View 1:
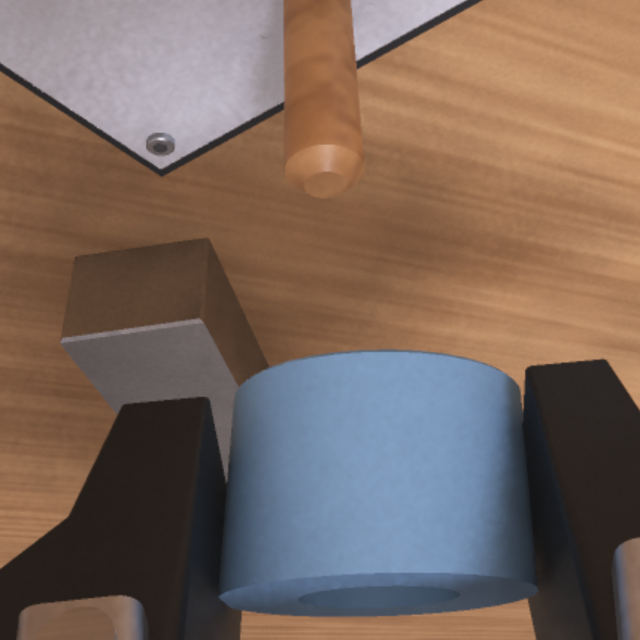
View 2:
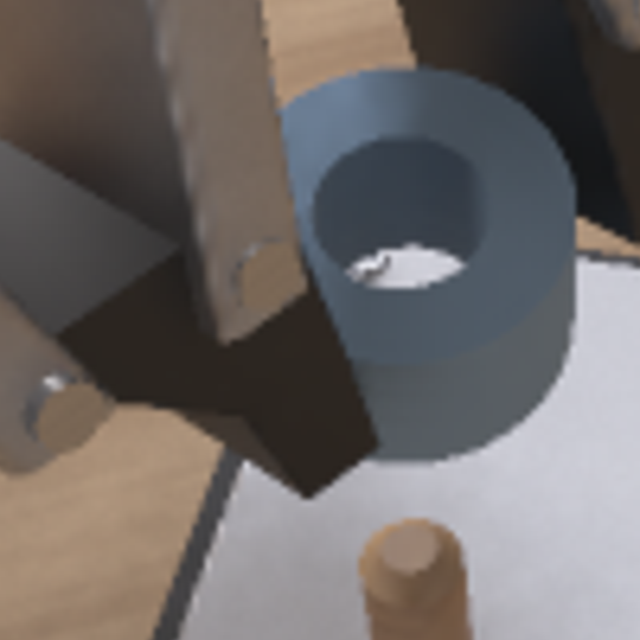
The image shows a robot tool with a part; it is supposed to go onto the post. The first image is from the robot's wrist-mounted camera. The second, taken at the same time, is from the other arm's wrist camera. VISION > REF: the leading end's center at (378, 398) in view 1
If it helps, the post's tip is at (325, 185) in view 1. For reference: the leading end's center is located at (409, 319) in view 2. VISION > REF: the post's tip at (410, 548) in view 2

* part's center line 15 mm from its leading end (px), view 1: (379, 594)
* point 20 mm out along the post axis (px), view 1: (333, 361)
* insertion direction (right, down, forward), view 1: [-0.11, -0.73, 0.67]
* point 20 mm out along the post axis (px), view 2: (389, 397)
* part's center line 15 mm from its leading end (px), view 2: (401, 212)
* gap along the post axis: 25 mm
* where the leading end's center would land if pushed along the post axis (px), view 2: (432, 509)
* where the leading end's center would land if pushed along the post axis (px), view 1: (361, 173)

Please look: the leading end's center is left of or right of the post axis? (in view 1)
right

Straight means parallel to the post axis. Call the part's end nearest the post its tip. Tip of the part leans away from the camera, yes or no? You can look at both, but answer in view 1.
No

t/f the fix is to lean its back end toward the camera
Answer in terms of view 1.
true

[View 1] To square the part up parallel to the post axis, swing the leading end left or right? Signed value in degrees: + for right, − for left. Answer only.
-4

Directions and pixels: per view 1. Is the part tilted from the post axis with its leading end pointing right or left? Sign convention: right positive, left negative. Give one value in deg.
4

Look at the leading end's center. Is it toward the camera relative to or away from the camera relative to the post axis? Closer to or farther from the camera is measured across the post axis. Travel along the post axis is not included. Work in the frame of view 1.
toward

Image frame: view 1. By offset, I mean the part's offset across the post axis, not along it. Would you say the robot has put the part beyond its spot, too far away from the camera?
No
